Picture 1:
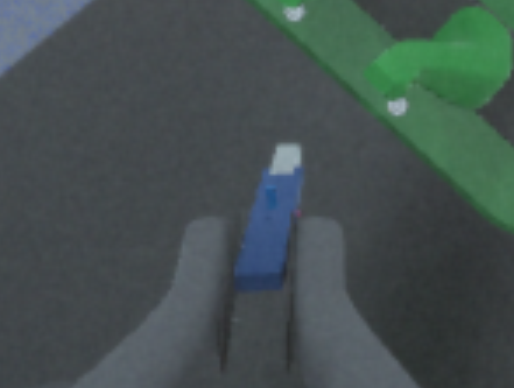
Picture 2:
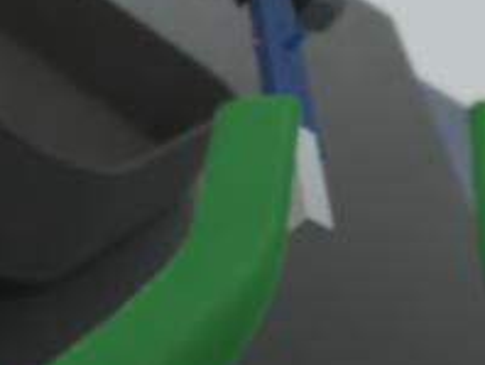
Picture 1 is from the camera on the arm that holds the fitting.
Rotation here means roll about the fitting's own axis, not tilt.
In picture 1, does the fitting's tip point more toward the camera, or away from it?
Away
